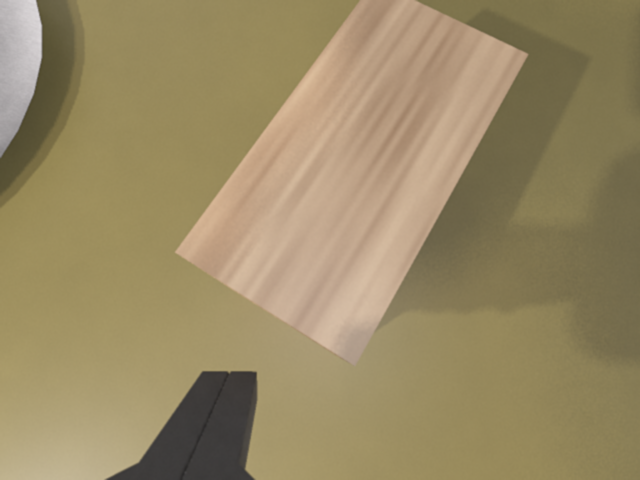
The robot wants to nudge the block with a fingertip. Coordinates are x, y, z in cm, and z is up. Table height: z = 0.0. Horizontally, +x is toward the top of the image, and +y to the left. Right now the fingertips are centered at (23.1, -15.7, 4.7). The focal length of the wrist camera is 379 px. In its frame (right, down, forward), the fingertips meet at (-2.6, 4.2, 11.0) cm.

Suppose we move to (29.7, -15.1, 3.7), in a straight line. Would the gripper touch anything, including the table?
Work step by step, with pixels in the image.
Path of the gripper's tip: (229, 385) to (231, 187)
Height above the table: 4.7 cm to 3.7 cm
After 2.1 cm, a finger hits the block at (254, 301).
Answer: Yes

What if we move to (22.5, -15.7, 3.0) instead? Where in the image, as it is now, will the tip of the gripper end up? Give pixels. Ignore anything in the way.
(239, 398)

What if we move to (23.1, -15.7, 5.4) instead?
(223, 388)

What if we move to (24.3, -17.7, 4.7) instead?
(300, 341)

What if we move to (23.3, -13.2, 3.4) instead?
(162, 375)

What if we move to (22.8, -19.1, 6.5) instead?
(355, 405)
